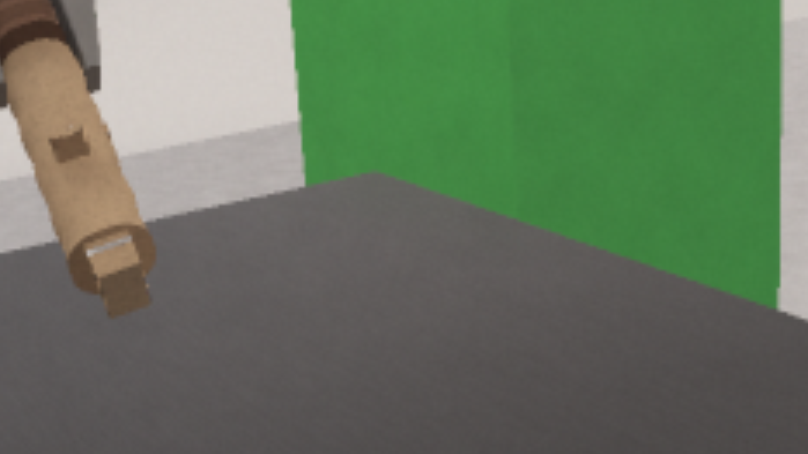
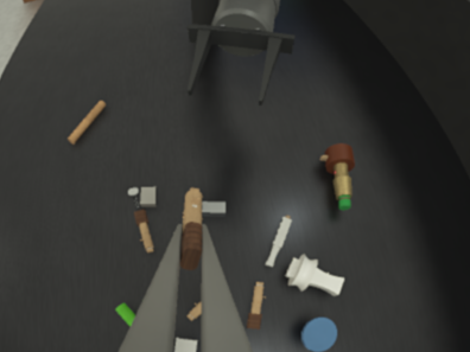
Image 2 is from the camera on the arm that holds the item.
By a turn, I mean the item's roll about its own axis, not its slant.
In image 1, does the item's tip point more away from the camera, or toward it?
toward

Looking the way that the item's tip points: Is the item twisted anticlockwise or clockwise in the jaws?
clockwise

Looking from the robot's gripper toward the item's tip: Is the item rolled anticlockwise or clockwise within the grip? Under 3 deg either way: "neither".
clockwise

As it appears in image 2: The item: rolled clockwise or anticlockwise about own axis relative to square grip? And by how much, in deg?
12.5 deg clockwise
